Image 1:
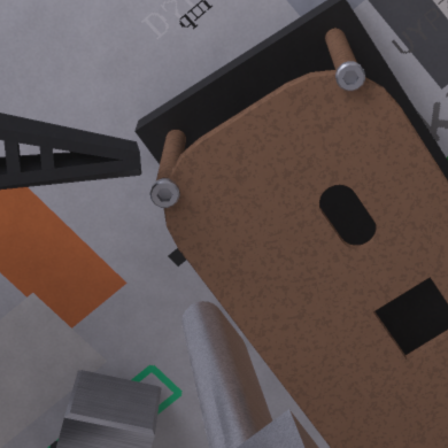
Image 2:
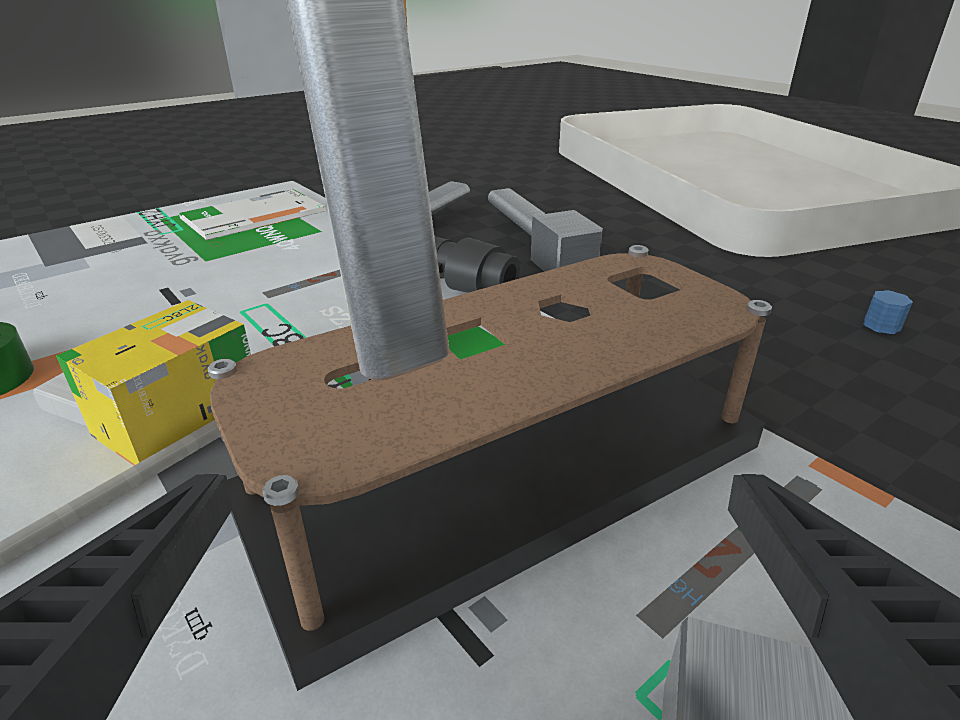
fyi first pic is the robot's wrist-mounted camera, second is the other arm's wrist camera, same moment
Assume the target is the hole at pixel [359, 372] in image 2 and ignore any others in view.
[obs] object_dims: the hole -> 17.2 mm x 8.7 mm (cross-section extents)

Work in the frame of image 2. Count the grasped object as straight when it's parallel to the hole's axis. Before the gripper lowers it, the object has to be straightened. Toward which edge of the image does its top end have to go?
Right
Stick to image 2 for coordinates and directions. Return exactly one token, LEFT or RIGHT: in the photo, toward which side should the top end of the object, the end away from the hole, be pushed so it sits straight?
RIGHT
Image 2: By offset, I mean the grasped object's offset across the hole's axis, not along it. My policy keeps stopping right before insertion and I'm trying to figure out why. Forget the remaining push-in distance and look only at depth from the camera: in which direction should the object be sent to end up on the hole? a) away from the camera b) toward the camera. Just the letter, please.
a
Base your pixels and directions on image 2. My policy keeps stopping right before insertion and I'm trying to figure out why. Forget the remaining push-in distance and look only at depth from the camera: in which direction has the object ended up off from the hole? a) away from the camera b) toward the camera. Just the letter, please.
b
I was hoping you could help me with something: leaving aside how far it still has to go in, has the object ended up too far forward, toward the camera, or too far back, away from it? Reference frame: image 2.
forward
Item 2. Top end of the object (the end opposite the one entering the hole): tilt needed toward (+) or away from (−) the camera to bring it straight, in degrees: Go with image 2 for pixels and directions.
9°
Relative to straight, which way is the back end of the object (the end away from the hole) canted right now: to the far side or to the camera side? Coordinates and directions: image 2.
Far side
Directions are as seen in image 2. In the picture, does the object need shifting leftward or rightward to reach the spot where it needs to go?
It needs shifting leftward.
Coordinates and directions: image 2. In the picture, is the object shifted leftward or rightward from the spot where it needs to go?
It's shifted rightward.
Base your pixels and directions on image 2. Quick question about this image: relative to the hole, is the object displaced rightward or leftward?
It's displaced rightward.
